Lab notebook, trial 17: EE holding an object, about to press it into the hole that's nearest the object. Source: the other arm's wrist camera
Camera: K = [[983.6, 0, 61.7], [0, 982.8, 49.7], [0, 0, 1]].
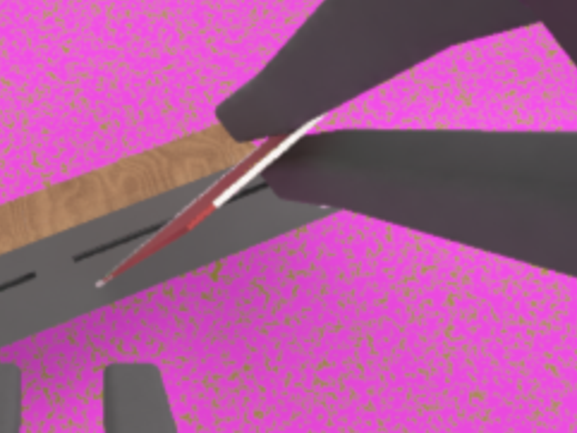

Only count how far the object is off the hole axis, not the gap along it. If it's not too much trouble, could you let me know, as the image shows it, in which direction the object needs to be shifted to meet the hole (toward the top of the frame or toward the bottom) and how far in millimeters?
Toward the bottom of the frame, 1 mm

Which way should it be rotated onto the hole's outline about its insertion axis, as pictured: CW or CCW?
CW

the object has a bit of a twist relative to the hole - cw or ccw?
ccw

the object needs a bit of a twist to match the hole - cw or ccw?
cw

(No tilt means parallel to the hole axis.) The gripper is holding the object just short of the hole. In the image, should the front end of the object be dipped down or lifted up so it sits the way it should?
up

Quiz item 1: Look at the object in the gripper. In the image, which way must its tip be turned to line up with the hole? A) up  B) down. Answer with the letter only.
A
